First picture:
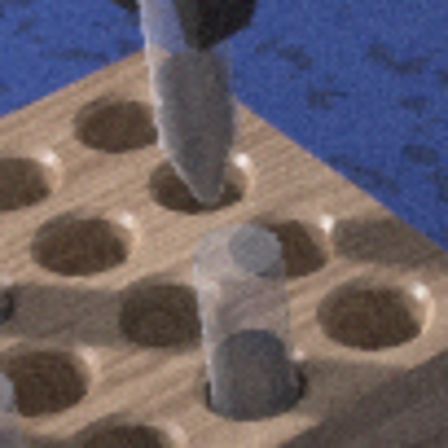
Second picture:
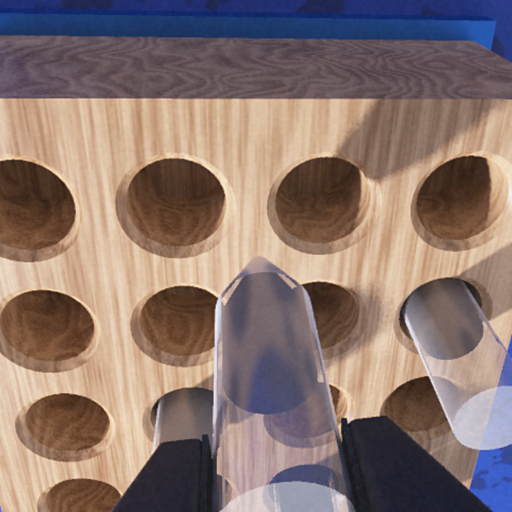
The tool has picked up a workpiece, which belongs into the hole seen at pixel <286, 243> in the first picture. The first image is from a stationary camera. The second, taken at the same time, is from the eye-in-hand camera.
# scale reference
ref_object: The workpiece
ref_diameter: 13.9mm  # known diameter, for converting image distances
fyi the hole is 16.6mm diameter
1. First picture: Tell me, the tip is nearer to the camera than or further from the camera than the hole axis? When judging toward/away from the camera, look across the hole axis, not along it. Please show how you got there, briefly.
The first picture: tip at (208, 198), hole at (286, 243)
The second picture: tip at (259, 265), hole at (324, 205)
Let g be the gap along the axis, d the offset away from the first picture's camera, and s the offset to the right in the first picture
s ≈ -12.0 mm
In the first picture it looks 9.1 mm out along the axis: 0.8 g + 0.6 d + 0.01 s = 9.1
In the second picture it looks 5.8 mm out along the axis: 0.48 g - 0.68 d - 0.55 s = 5.8
Solving: g = 7.0 mm, d = 6.1 mm
Answer: further

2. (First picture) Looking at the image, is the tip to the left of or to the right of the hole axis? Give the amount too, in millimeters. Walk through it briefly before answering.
Tip at (208, 198), hole at (286, 243)
Gap along the axis ≈ 6.9 mm
Pushed straight in, it lands at (213, 231)
Its miss has a component of 70.2 px to the left
Scale that way ≈ 5.86 px/mm
Offset = 70.2 / 5.86 = 12.0 mm
Answer: left, 12.0 mm

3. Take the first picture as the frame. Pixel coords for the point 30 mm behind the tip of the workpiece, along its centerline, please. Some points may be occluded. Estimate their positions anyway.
(188, 50)

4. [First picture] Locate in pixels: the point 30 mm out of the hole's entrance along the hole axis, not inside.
(267, 96)

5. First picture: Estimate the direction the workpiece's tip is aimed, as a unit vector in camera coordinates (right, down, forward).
[0.11, 0.90, 0.42]

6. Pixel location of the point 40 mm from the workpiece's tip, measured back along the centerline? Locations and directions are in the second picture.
(279, 475)

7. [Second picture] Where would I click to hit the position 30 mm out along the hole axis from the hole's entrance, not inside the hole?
(361, 316)

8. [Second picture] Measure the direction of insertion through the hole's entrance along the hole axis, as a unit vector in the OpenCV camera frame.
[-0.10, -0.48, 0.87]

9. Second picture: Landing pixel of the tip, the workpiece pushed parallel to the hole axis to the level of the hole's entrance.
(257, 243)

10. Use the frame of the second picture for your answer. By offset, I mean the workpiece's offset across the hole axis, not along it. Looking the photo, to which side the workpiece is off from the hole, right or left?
Left

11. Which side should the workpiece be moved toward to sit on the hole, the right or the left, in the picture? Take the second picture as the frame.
right
